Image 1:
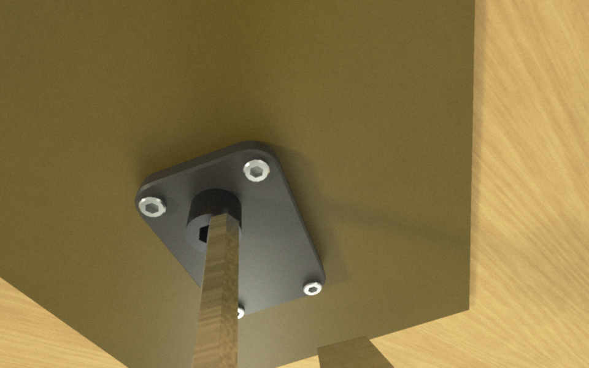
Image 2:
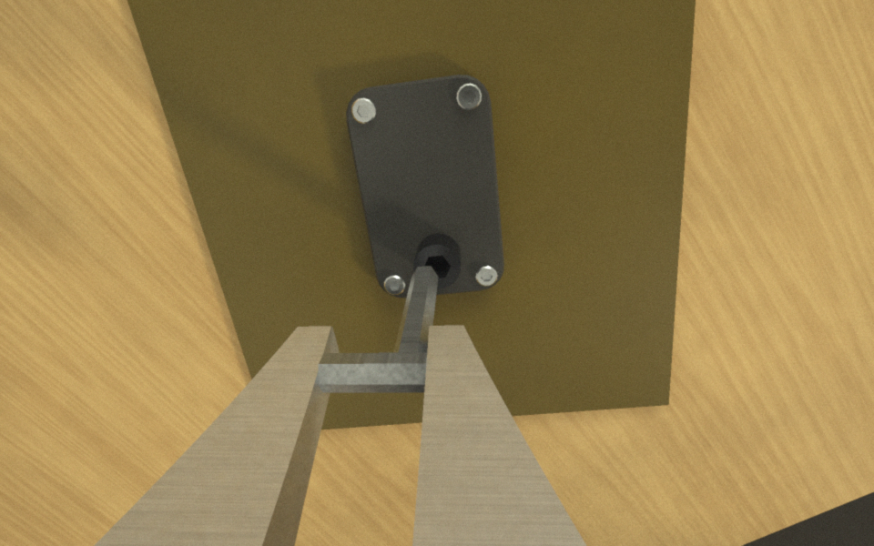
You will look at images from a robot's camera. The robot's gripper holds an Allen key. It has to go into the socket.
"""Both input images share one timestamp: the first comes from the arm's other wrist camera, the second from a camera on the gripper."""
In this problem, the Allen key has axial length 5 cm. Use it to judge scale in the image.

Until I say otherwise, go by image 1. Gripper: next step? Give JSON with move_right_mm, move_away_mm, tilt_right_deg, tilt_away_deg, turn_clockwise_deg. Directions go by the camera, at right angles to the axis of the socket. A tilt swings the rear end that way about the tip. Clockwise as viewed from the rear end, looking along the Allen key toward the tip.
{"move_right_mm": -2.1, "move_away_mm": 3.8, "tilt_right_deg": 0, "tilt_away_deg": 0, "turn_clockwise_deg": -5}
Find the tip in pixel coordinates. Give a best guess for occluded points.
(223, 223)
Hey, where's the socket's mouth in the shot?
(213, 234)
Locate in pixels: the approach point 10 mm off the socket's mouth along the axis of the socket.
(210, 267)
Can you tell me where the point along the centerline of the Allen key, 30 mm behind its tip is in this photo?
(214, 352)
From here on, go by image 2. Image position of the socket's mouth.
(437, 267)
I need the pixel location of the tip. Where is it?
(425, 276)
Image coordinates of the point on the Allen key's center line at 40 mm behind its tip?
(411, 355)
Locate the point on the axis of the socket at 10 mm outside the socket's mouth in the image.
(435, 281)
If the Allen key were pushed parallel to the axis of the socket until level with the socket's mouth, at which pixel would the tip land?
(425, 276)
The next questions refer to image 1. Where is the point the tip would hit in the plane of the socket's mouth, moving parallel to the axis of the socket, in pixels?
(223, 223)
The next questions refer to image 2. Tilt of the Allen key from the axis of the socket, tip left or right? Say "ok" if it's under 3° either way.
ok
